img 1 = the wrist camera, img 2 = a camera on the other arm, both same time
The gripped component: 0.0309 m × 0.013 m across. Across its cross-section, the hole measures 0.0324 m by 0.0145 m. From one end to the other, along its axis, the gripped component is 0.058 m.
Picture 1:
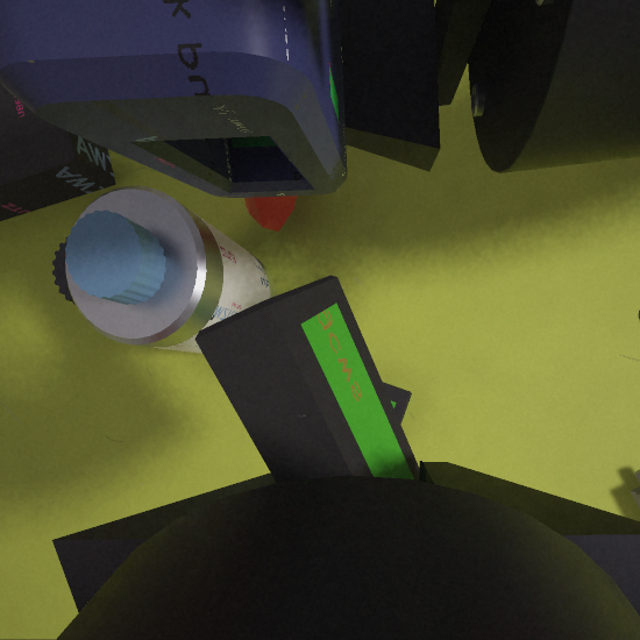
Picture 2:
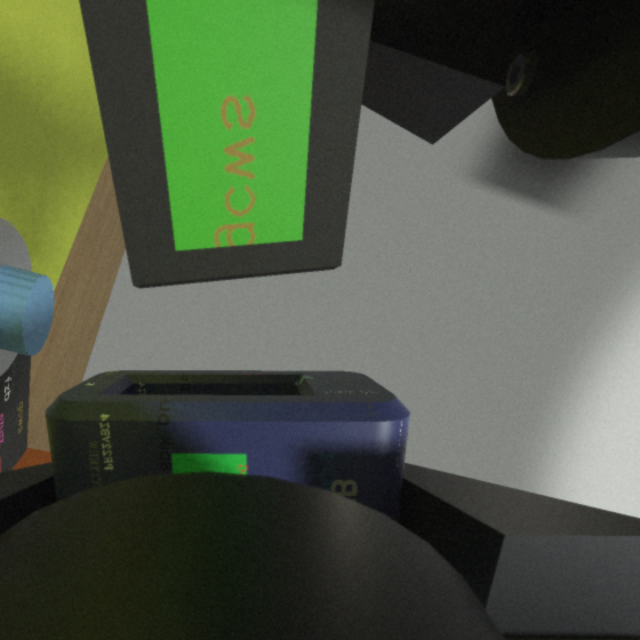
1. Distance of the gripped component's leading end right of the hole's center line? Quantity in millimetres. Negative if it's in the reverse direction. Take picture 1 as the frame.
2.7
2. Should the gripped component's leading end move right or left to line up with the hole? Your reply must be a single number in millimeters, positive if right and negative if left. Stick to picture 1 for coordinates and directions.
-2.7
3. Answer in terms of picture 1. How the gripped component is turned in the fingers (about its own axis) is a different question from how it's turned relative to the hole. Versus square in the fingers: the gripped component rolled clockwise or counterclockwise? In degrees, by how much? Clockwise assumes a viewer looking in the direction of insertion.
counterclockwise, 12°
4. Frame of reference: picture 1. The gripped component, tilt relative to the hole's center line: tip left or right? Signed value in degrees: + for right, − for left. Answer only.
-21
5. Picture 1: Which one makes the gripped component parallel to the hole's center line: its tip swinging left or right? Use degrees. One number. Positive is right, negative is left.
21
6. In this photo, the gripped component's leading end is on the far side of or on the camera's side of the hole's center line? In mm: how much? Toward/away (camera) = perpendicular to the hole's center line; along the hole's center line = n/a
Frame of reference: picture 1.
camera's side, 5.1 mm
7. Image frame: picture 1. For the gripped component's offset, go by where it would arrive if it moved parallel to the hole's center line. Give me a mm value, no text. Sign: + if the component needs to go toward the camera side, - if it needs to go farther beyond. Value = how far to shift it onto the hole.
-5.1
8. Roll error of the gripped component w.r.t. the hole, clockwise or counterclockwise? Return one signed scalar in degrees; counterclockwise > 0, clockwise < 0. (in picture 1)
12
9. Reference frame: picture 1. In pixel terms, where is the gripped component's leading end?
(275, 298)
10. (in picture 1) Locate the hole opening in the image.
(244, 171)
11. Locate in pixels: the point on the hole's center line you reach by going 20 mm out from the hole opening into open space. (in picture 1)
(259, 299)
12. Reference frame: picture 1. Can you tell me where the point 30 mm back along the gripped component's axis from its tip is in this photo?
(348, 448)
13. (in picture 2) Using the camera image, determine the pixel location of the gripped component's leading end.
(232, 266)
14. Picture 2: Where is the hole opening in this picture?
(210, 383)
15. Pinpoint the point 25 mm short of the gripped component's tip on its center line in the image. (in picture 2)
(225, 58)
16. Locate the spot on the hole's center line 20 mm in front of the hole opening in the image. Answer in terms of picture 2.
(208, 266)
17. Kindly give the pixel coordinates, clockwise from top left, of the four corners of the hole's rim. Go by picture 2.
(109, 392), (132, 375), (295, 376), (305, 393)
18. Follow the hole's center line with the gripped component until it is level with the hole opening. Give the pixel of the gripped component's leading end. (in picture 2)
(233, 388)
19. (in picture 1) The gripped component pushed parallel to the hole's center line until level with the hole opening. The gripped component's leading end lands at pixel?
(261, 164)
